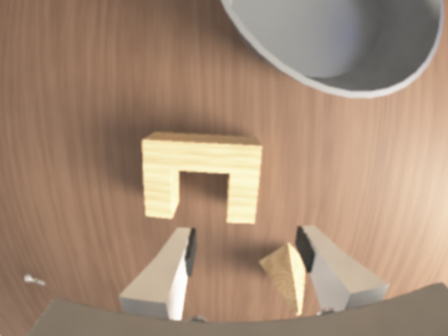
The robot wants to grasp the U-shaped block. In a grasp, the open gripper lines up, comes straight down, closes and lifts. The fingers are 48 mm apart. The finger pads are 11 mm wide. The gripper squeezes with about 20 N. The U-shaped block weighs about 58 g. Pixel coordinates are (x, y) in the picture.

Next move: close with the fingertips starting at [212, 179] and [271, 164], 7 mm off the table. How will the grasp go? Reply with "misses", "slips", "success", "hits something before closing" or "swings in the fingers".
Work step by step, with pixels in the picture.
Way in: clear.
The fingers overlap it by 25 mm from their tips.
Width at the pads: 23 mm
Once gripped, the pads press on it about 5° from head-on.
Weight: about 58 g
Center of mass: [202, 170], 32 mm horizontally from the middle of where it's gripped
The pads can hold that.
Answer: success
